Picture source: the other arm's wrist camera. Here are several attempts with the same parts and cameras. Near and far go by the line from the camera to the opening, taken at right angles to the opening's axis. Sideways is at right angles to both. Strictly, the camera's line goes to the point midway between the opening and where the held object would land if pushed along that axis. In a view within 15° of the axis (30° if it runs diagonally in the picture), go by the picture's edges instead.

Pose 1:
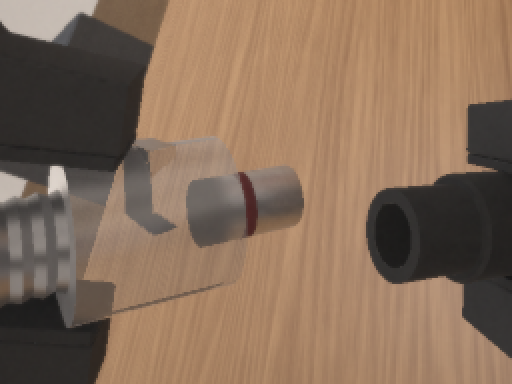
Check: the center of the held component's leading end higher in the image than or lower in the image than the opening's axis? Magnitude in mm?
6.8 mm higher
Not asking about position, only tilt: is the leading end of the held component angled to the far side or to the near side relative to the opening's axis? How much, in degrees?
3° to the near side
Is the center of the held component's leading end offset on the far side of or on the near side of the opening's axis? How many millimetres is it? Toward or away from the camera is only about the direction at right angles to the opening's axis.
5.1 mm to the far side
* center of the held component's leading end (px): [290, 195]
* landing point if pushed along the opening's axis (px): [368, 189]

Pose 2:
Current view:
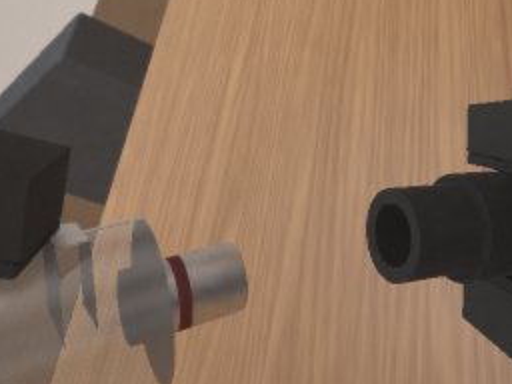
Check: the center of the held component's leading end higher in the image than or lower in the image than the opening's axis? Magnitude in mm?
2.5 mm lower
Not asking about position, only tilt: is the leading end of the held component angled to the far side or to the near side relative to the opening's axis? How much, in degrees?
5° to the near side
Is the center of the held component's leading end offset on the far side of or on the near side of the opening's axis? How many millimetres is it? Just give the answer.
2.6 mm to the far side
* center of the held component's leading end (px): [235, 275]
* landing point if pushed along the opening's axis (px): [383, 254]

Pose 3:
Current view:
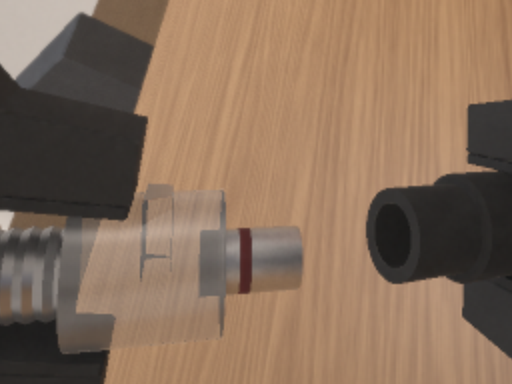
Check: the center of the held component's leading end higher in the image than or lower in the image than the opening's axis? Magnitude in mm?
1.3 mm lower
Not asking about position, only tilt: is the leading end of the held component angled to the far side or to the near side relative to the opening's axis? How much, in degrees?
19° to the near side
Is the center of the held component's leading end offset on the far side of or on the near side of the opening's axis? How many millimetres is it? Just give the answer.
7.3 mm to the far side
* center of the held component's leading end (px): [298, 256]
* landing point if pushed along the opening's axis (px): [364, 248]

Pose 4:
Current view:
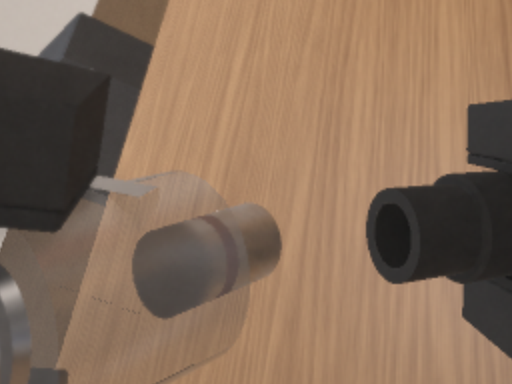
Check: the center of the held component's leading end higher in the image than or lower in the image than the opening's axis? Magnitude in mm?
1.4 mm higher
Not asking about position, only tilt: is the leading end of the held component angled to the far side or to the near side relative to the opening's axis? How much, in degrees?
19° to the far side
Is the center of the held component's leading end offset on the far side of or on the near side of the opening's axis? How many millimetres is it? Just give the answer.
7.7 mm to the near side
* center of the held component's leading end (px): [255, 239]
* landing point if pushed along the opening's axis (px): [423, 221]

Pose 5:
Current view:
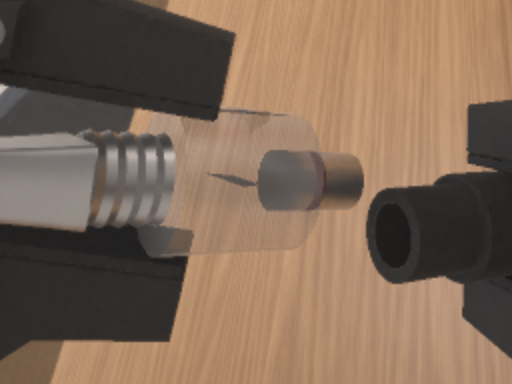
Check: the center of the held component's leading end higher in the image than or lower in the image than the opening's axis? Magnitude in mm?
8.3 mm higher
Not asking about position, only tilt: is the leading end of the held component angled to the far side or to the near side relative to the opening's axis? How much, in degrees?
1° to the far side
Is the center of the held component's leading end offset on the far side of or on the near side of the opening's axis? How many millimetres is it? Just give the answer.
8.2 mm to the far side
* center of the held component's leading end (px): [349, 180]
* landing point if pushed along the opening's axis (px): [356, 180]

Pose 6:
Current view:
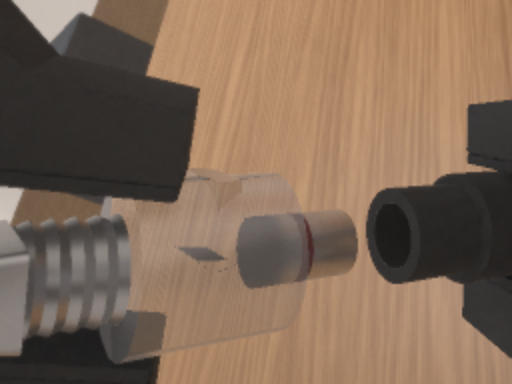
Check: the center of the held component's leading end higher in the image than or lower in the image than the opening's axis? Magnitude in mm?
0.0 mm
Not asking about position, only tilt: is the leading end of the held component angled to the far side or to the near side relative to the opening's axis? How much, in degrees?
0°
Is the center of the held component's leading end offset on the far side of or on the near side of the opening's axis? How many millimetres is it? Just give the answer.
0.0 mm
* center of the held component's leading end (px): [341, 241]
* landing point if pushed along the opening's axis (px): [391, 235]

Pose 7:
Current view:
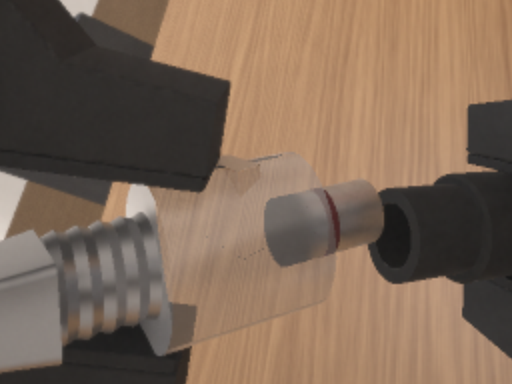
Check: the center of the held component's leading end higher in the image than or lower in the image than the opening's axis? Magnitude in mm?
3.8 mm higher
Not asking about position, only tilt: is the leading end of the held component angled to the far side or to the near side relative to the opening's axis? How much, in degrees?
3° to the near side
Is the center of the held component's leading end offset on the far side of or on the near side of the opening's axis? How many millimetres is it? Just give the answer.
2.9 mm to the near side
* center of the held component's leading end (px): [367, 209]
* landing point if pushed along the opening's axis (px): [400, 206]

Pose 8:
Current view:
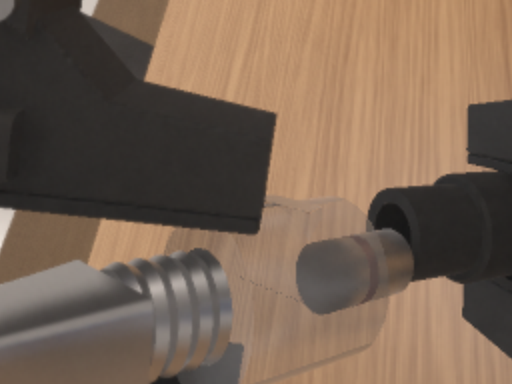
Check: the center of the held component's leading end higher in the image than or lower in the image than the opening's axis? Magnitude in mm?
3.4 mm lower
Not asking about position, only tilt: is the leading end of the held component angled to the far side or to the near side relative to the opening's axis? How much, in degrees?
10° to the far side
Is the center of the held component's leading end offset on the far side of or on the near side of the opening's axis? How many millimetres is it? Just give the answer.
2.0 mm to the near side
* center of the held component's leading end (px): [391, 260]
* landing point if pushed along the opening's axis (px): [402, 259]
